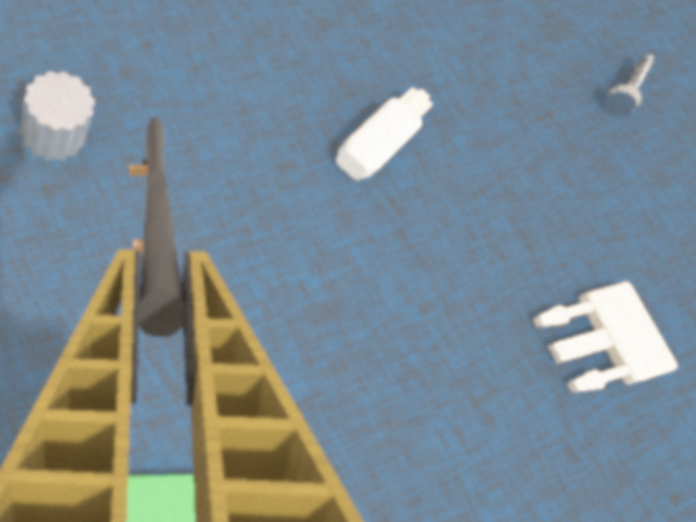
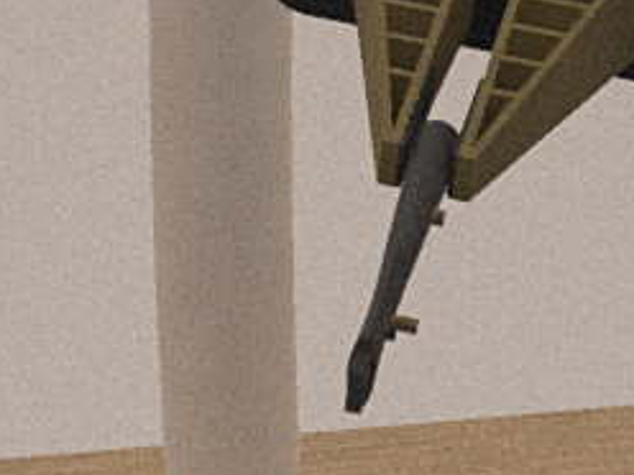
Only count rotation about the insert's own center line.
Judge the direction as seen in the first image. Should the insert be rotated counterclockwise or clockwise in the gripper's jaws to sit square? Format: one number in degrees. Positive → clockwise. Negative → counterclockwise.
0
